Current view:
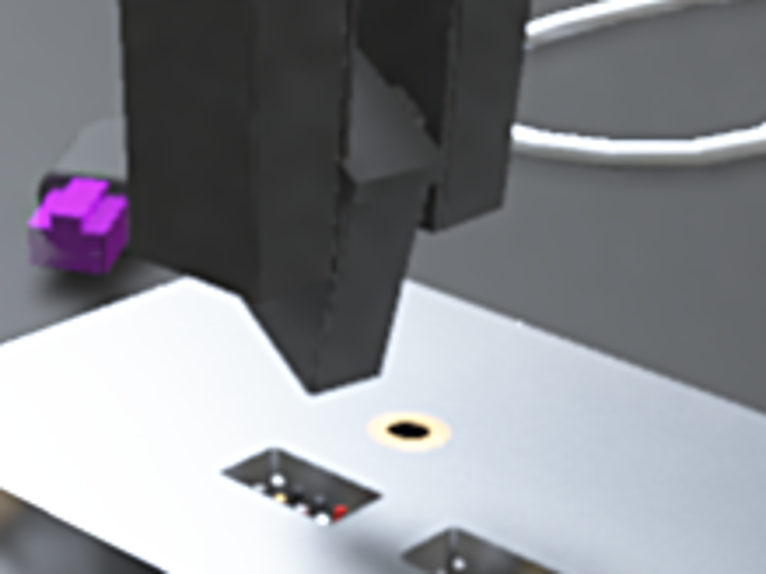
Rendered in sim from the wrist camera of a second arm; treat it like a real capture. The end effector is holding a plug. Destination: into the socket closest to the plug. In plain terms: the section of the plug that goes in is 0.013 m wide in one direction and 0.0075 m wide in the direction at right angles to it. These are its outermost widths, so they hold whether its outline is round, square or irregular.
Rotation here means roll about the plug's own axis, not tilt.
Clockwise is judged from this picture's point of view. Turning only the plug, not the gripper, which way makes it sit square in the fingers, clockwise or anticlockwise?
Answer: anticlockwise
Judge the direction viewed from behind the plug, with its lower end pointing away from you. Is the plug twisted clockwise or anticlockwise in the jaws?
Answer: clockwise
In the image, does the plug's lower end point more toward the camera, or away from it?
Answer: away
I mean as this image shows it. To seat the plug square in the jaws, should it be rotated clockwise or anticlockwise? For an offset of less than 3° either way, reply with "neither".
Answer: anticlockwise
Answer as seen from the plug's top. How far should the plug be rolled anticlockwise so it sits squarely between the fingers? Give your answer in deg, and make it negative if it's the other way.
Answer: 16
